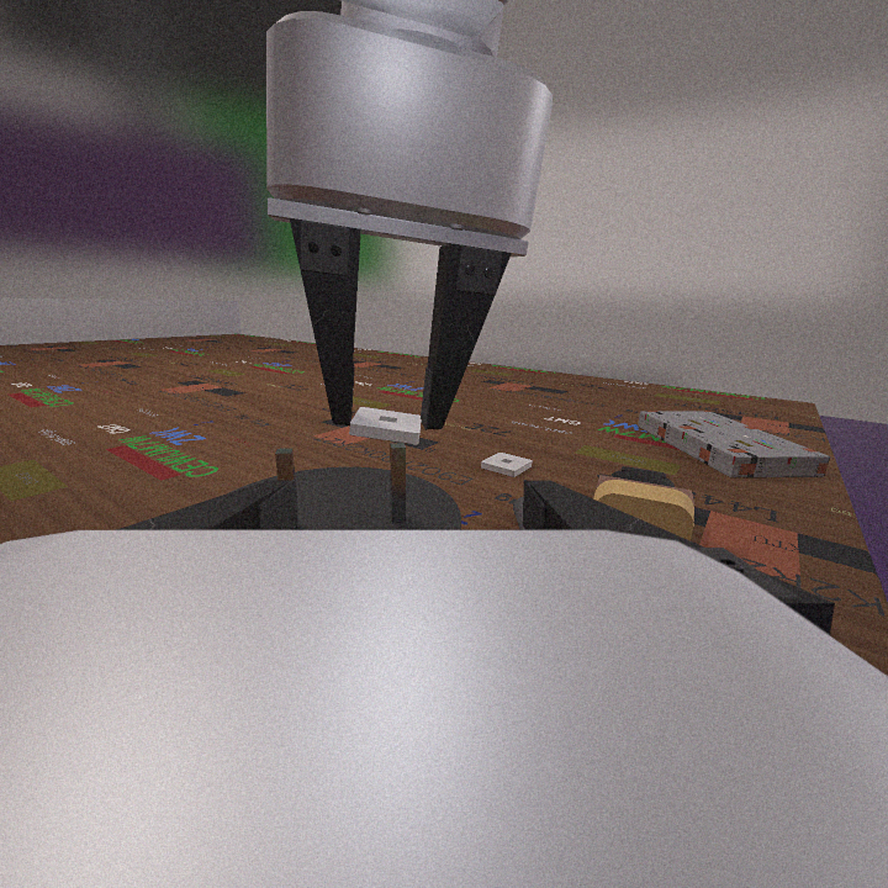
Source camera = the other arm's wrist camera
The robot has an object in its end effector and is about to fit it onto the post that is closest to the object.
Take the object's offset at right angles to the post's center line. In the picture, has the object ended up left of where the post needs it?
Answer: Yes
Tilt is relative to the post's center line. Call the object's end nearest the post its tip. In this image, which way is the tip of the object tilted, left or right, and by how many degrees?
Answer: Left, 8 degrees
